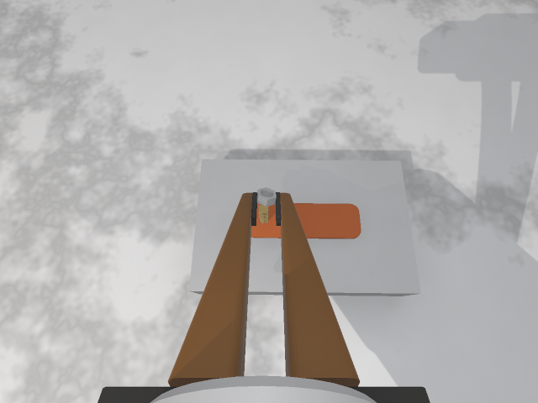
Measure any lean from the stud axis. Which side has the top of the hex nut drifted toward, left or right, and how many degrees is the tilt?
Right, 11°
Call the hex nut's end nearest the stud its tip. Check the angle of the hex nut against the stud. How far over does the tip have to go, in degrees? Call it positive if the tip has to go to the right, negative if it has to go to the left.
+11°
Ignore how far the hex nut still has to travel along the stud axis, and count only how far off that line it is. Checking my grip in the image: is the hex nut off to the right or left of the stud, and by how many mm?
Right, 1.3 mm
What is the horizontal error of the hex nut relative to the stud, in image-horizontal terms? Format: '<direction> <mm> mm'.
right 1.3 mm
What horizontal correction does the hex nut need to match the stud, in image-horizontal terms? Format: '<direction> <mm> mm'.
left 1.3 mm
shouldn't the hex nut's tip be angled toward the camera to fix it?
no
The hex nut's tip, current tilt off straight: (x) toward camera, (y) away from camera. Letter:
x
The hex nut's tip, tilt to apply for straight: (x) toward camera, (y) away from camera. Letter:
y
